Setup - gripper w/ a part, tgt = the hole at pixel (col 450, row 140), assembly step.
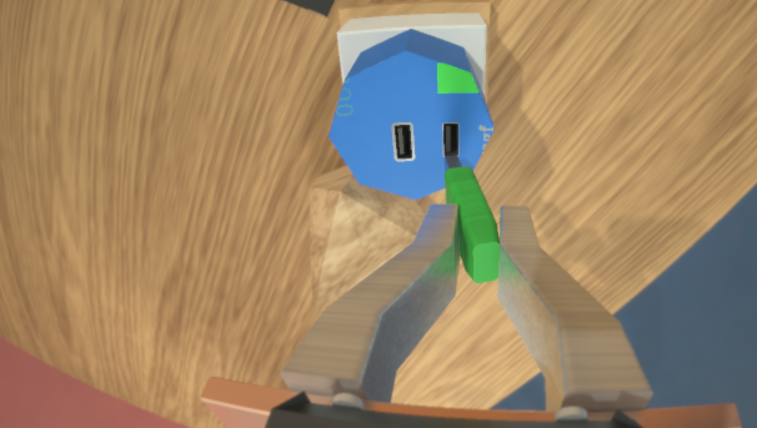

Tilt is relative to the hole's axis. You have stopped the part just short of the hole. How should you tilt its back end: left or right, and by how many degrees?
Left, 9°
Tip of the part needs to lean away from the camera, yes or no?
Yes
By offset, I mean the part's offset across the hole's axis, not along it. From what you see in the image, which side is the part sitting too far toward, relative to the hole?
The left
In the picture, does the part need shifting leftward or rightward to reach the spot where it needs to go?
It needs shifting rightward.
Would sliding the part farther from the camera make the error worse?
Yes
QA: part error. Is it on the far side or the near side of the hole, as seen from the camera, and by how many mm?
Far side, 9 mm
